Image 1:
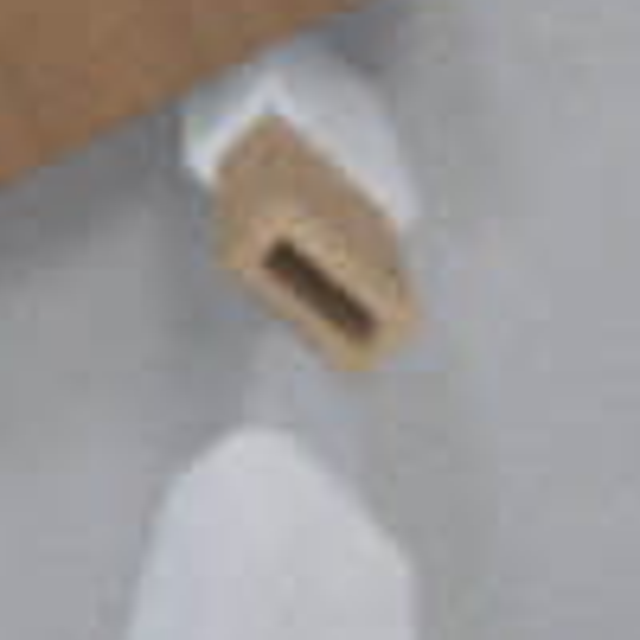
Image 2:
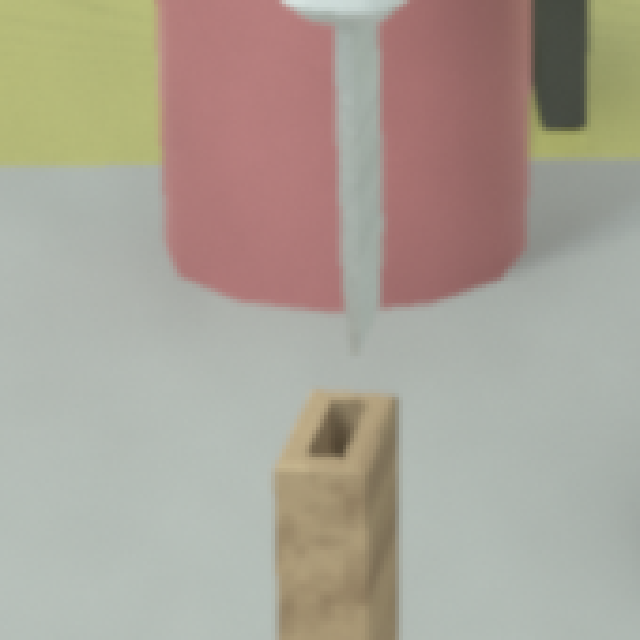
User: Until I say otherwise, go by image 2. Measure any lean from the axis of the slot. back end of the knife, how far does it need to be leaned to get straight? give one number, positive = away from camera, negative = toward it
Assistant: +8°
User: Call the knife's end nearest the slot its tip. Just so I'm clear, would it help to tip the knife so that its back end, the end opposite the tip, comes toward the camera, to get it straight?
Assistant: No
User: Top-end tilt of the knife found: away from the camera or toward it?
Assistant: The top end is tilted 8° toward the camera.
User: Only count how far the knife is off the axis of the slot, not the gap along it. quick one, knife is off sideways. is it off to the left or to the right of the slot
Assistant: to the right
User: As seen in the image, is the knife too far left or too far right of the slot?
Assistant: Too far right
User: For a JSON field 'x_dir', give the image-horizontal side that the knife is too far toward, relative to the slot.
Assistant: right
